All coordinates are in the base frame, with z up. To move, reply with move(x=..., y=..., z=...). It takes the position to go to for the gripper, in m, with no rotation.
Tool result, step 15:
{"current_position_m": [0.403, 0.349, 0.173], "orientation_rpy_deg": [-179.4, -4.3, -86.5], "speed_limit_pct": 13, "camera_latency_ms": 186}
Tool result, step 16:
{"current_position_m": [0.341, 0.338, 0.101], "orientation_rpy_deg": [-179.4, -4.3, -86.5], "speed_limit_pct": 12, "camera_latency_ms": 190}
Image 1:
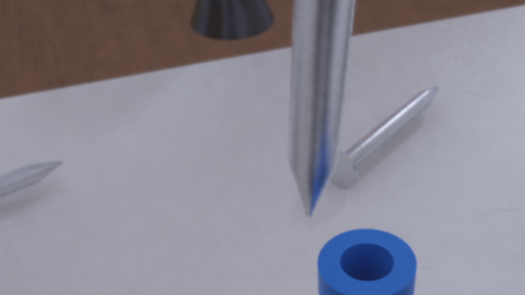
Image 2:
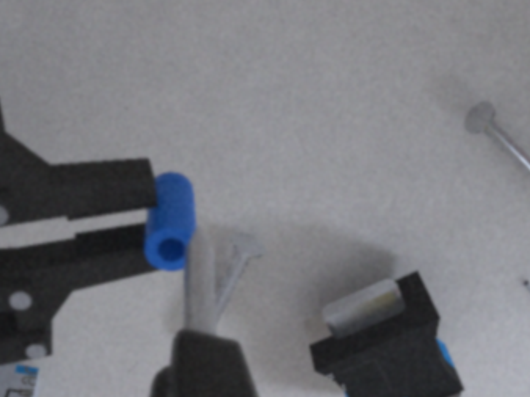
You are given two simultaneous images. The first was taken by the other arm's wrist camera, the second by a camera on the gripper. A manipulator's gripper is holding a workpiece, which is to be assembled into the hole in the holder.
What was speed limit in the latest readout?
12%

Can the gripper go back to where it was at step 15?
move(x=0.403, y=0.349, z=0.173)

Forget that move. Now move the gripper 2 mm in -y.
move(x=0.341, y=0.336, z=0.101)
